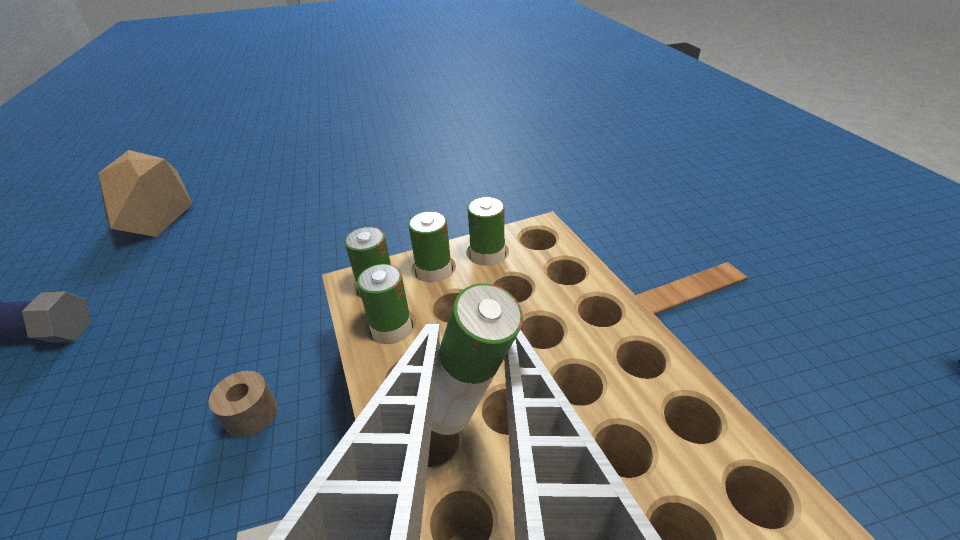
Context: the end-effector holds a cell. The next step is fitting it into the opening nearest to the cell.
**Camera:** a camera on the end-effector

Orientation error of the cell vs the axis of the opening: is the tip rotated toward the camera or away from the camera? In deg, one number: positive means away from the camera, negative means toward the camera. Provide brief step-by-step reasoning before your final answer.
Tip at (446, 409)
50 mm back along its center line: (476, 340)
If it were straight, that would be at (431, 312)
The difference has a component of 29.9 px toward the camera
At about 2.6 px/mm, that's 29.9 / 2.6 = 11.5 mm
Its upper end leans asin(11.5 / 50) = 13° that way, so its tip points away from the camera
Answer: 13
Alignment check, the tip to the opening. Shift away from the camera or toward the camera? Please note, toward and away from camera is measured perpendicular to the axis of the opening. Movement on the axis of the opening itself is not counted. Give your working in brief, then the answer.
Tip at (446, 409), opening at (431, 438)
Gap along the axis ≈ 7.1 mm
Pushed straight in, it lands at (447, 420)
Its miss has a component of 13.6 px away from the camera
Scale that way ≈ 2.46 px/mm
Offset = 13.6 / 2.46 = 5.5 mm
Answer: Toward
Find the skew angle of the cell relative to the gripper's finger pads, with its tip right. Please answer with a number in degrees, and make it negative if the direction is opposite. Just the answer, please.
-11
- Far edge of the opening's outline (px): (427, 414)
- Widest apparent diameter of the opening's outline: 56 px
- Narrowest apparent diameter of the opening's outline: 49 px
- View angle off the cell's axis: 24 deg
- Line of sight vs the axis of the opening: 31 deg
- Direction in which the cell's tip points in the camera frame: [-0.22, 0.61, 0.76]
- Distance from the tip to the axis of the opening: 8.8 mm
